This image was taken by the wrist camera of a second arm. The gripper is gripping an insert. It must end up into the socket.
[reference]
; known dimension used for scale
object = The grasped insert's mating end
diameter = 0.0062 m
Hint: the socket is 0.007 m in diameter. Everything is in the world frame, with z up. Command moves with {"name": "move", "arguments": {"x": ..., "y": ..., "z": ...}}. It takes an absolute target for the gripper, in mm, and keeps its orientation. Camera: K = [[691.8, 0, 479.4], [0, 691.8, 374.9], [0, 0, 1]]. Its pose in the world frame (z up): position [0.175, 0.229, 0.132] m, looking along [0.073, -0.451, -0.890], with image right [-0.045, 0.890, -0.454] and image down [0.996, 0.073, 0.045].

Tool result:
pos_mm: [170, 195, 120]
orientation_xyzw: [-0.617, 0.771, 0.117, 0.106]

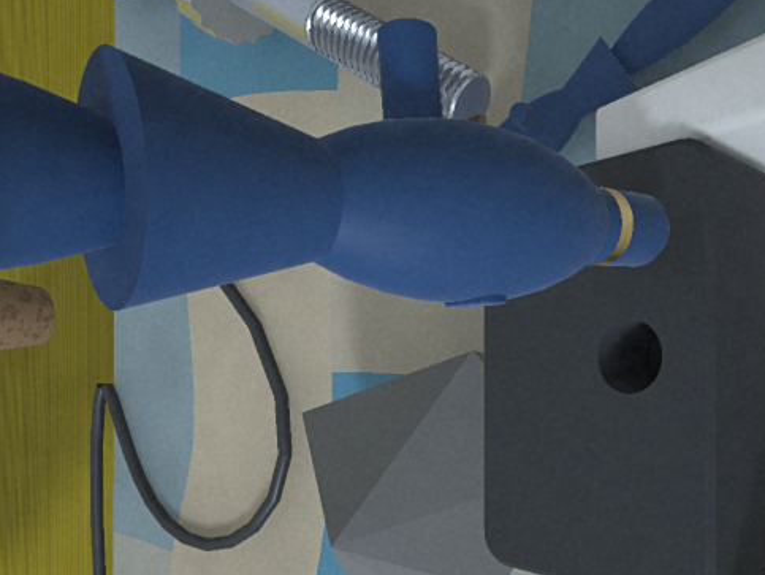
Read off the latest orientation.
[-0.617, 0.771, 0.117, 0.106]
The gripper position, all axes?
[170, 195, 120]
